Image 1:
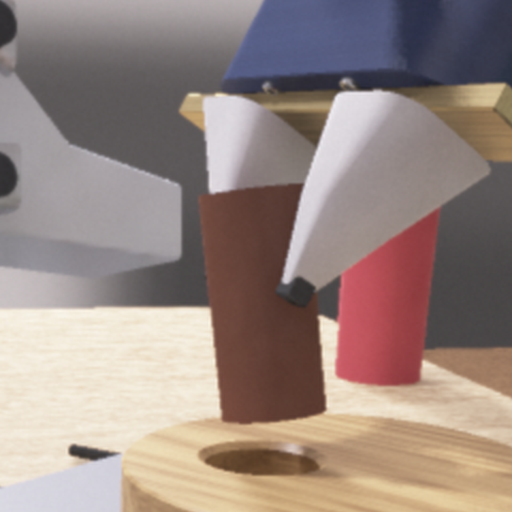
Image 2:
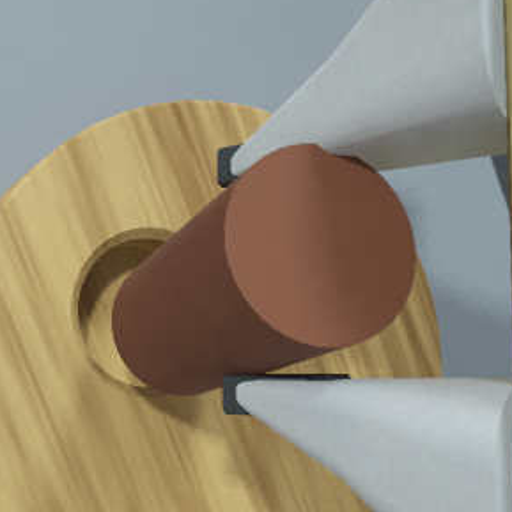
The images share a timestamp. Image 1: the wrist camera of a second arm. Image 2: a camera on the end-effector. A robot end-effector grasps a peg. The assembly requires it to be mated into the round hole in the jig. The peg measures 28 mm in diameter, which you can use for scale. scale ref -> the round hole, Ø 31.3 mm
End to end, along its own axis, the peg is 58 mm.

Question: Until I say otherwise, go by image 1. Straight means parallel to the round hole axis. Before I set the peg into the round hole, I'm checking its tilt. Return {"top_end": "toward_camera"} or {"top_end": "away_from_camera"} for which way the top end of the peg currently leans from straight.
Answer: {"top_end": "away_from_camera"}
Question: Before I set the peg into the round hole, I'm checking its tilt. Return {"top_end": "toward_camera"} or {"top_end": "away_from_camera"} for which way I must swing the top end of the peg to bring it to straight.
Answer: {"top_end": "toward_camera"}
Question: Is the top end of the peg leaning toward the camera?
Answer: No
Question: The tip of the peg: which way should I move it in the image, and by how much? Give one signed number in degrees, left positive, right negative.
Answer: 8°
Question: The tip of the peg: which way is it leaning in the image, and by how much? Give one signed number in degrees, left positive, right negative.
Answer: -8°
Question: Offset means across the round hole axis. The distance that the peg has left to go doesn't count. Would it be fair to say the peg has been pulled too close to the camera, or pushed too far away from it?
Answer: pulled
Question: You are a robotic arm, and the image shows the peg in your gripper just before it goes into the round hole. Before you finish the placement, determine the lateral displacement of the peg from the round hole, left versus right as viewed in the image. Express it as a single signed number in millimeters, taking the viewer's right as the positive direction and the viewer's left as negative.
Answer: +2.4 mm
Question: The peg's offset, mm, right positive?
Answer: 2.4 mm
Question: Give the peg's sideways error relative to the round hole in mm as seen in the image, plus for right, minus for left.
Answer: +2.4 mm
